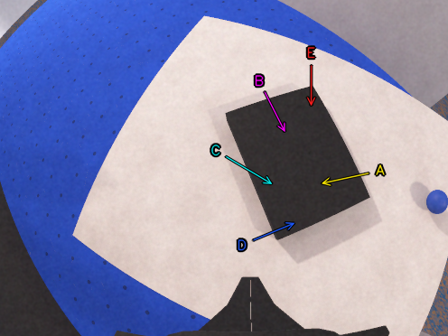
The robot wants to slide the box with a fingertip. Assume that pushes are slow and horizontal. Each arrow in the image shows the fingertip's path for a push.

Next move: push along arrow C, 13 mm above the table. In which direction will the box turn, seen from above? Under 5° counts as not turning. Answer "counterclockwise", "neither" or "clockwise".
counterclockwise
